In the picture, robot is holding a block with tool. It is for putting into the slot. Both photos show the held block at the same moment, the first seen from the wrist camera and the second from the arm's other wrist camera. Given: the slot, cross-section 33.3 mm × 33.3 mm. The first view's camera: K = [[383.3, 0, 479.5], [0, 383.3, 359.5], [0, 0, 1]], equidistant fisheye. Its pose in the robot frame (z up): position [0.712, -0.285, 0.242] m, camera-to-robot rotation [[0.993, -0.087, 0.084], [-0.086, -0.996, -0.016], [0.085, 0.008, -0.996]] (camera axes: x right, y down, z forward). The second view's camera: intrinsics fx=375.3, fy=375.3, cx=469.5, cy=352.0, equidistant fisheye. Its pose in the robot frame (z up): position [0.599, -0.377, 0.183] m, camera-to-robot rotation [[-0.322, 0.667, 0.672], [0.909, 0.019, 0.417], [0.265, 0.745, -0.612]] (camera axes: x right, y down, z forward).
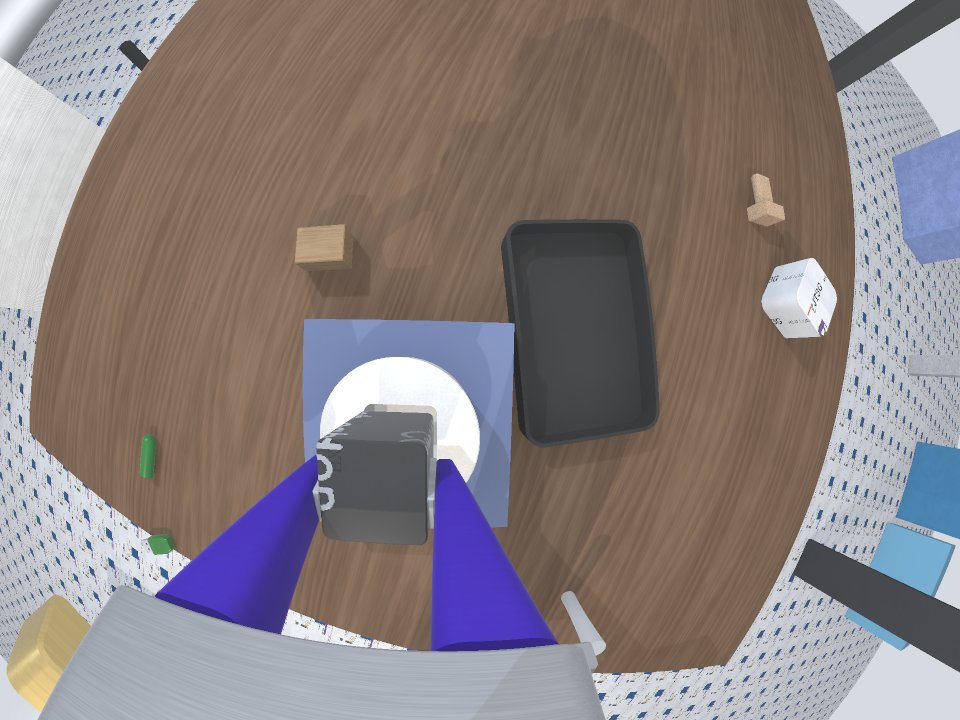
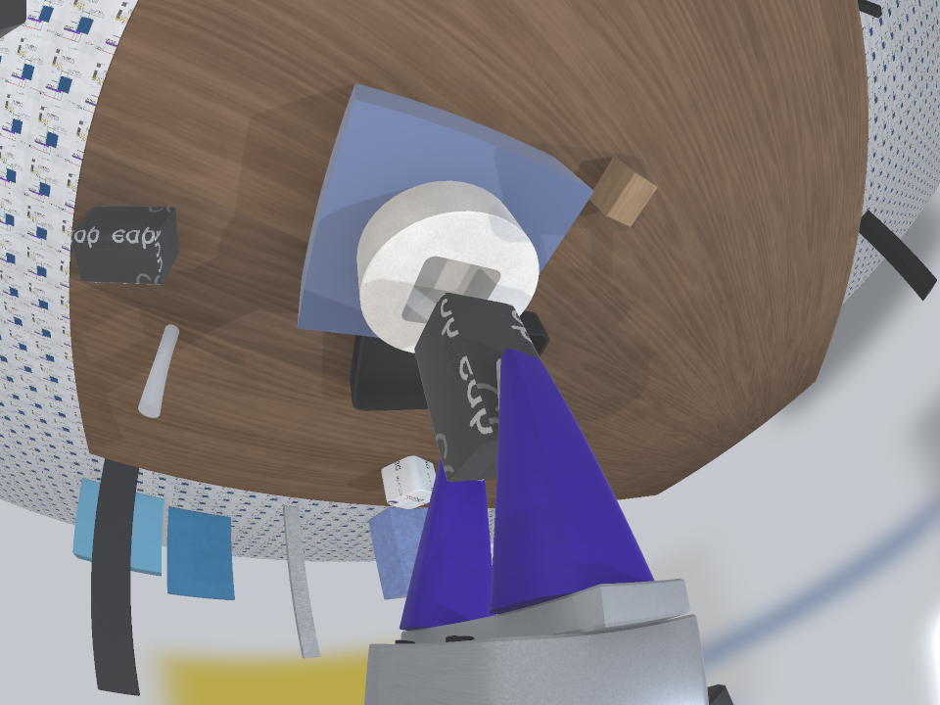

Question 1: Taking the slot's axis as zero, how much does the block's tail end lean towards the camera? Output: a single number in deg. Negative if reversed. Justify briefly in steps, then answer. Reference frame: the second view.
Leading end at (463,328)
30 mm back along its center line: (487,393)
If it were straight, that would be at (487,393)
The difference has a component of 0.0 px farther from the camera
At about 1.58 px/mm, that's 0.0 / 1.58 = 0.0 mm
Its tail end leans asin(0.0 / 30) = 0° that way
=> 0
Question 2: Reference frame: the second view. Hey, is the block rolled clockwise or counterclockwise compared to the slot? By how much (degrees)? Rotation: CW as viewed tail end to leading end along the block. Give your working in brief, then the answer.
Across its leading end, its midline runs from (427,323) to (496,332)
Matched to the slot, that would run from (427,323) to (496,332)
So it's rolled about 0°
=> 0°
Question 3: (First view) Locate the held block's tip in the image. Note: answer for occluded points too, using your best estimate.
(396,448)
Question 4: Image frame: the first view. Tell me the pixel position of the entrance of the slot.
(400,441)
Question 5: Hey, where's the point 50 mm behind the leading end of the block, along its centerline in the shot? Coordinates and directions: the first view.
(373,490)
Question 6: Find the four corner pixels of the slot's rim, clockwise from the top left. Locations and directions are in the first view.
(363,403), (437,405), (436,477), (365,474)
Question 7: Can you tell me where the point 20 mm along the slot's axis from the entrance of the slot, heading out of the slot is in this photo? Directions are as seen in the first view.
(394,452)
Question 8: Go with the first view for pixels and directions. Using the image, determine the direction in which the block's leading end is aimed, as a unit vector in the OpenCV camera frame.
[-0.09, -0.01, 1.00]
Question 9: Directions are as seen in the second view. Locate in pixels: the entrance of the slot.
(450,295)
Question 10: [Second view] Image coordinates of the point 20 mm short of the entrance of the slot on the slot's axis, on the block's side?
(463,330)
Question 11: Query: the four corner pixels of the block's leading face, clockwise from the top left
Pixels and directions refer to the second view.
(442,291), (514,305), (479,357), (413,350)
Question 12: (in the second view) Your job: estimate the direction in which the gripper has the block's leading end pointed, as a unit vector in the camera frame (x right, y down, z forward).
[-0.27, -0.74, 0.61]
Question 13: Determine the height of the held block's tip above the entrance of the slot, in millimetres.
17.9 mm
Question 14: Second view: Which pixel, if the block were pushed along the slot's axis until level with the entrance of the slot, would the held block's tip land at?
(452,297)
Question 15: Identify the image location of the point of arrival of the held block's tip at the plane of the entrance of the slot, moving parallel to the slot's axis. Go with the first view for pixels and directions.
(401,439)
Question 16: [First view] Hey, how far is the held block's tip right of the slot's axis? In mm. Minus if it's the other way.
0.5
